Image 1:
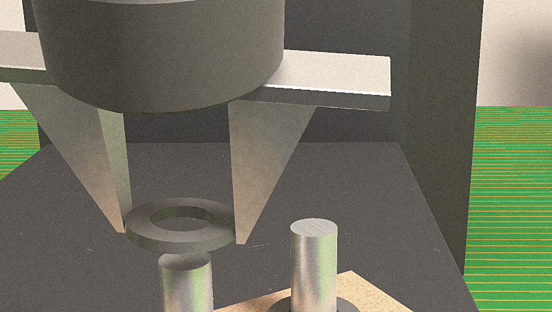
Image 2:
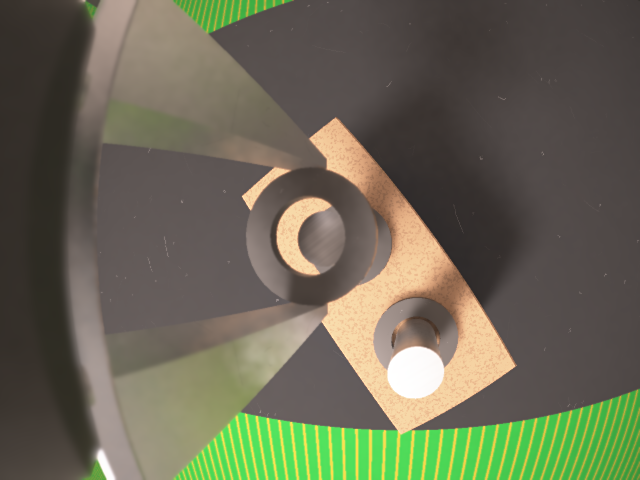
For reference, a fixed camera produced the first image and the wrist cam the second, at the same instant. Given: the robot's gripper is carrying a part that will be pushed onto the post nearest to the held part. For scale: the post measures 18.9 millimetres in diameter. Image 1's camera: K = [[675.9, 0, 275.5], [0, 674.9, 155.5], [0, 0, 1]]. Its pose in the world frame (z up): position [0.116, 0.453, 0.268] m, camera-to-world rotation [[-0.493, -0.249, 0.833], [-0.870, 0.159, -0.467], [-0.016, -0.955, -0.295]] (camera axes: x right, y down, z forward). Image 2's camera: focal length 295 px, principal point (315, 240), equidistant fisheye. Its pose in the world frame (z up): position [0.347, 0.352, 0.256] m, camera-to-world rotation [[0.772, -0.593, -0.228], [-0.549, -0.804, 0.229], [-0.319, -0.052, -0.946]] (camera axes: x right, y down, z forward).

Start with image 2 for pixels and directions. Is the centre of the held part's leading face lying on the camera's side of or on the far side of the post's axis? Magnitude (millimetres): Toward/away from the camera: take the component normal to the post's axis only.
Far side, 0.3 mm
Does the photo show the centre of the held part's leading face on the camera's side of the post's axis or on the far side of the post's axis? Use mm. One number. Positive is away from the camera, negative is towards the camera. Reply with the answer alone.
0.3
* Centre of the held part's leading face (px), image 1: (182, 229)
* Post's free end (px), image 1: (184, 259)
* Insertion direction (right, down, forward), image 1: [0.02, 0.96, 0.30]
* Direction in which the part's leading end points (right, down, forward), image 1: [-0.05, 0.95, 0.30]
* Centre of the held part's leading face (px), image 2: (311, 236)
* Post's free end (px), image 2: (323, 238)
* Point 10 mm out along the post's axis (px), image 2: (313, 236)
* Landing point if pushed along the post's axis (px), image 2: (322, 238)
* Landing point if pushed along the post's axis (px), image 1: (184, 259)
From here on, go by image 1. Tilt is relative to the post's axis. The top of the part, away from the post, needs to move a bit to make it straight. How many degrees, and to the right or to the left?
4° to the left
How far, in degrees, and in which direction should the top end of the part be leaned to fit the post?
4° to the left
